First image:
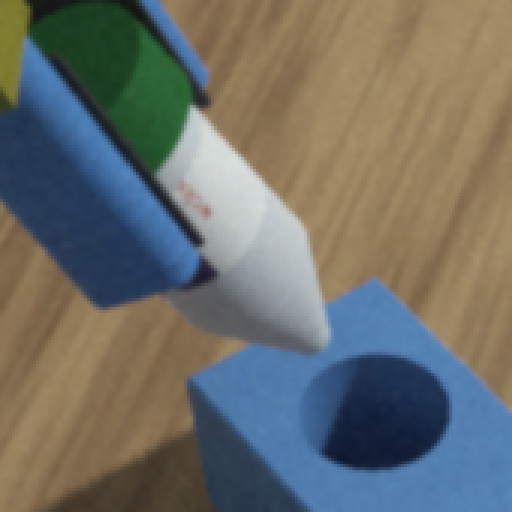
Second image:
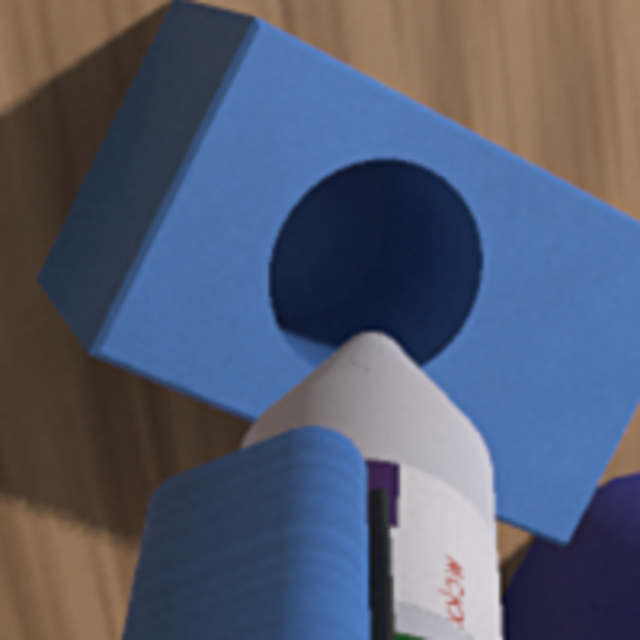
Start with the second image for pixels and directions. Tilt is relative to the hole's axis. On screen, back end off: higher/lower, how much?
Lower, 16.0°
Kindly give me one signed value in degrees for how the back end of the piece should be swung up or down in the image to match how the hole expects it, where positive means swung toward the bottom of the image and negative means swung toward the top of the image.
-16.0°
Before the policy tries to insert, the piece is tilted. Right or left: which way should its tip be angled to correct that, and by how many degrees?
Left, 22.1 degrees
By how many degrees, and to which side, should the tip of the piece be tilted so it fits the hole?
22.1° to the left
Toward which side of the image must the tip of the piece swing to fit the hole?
Left
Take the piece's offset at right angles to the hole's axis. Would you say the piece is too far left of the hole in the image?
Yes
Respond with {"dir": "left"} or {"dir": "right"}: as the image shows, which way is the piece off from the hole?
{"dir": "left"}
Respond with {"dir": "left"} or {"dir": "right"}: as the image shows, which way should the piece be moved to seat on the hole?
{"dir": "right"}
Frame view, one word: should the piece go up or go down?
up
